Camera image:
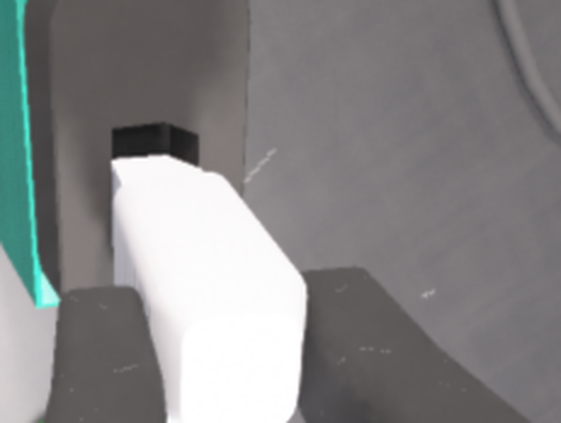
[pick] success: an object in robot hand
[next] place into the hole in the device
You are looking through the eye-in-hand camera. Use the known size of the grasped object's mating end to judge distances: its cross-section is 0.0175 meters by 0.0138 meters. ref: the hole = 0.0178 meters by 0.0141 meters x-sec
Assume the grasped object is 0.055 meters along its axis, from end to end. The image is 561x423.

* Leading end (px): [156, 210]
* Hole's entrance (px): [155, 179]
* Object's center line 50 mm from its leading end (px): [228, 353]
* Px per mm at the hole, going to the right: 6.1
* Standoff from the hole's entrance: 1.3 mm
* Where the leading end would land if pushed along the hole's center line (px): [153, 208]
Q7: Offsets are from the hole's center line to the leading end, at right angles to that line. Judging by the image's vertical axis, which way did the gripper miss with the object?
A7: Down
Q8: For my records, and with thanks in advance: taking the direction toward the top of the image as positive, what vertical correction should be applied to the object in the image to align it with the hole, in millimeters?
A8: +4.6 mm
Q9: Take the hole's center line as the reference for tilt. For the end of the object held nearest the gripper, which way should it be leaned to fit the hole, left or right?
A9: right
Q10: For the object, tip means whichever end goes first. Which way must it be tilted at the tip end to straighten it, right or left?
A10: left
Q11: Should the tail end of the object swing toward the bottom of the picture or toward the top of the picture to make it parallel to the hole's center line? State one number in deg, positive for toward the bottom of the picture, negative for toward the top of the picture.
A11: -1
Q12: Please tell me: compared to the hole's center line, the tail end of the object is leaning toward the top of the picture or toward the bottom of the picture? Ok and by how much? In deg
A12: Down, 1°
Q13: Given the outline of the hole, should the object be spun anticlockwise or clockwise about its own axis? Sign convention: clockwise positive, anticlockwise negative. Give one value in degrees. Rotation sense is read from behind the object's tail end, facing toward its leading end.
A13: 0
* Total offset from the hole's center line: 4.6 mm
